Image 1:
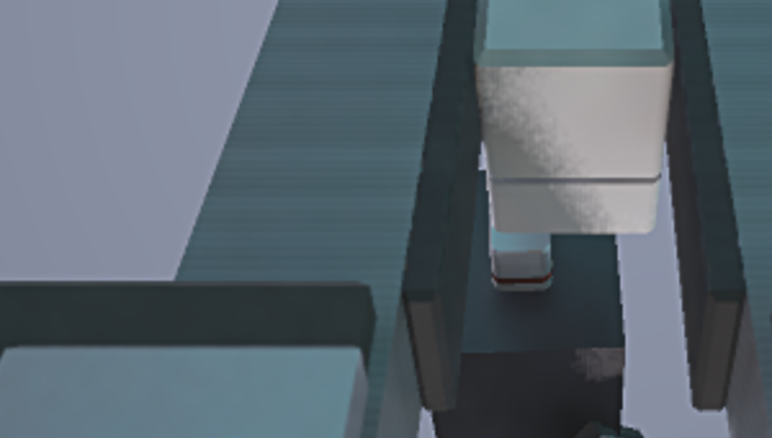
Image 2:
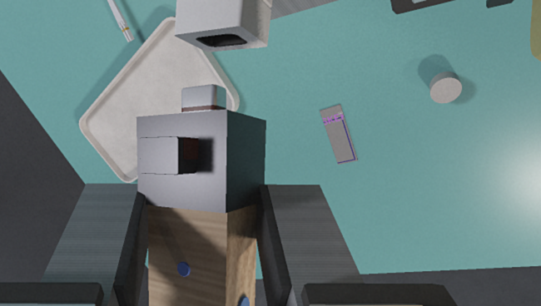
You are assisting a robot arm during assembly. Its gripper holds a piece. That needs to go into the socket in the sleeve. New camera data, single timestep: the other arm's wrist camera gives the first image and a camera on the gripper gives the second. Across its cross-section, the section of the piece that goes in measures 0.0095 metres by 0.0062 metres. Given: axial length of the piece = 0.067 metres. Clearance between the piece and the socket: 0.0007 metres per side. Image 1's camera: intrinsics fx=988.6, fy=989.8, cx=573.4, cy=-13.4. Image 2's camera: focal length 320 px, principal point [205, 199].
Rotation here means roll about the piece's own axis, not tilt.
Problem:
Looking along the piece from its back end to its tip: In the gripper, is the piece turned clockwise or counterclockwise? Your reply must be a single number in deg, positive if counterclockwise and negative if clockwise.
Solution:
32
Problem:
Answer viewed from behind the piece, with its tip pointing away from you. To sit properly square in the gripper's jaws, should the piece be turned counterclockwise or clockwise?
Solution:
clockwise
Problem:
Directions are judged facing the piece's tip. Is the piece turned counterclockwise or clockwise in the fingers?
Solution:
clockwise
